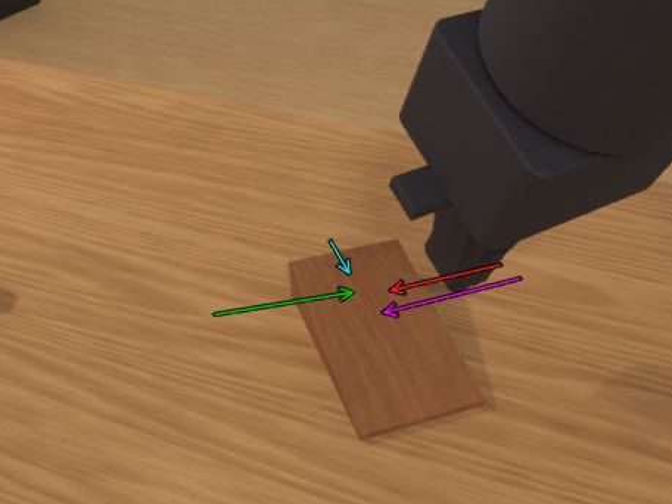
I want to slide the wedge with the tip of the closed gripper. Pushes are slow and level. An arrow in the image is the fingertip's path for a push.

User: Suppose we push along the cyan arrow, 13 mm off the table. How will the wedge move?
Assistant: It slides along with almost no turn.
